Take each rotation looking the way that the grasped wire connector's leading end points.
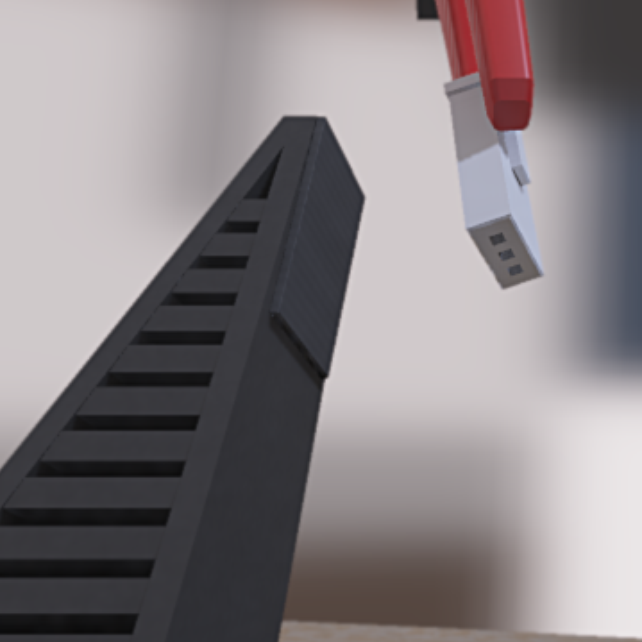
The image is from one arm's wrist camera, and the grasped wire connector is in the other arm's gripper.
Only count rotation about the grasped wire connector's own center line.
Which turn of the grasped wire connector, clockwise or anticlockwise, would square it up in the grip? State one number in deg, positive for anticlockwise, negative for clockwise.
23
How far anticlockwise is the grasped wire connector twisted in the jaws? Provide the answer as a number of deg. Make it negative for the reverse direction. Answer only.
-23
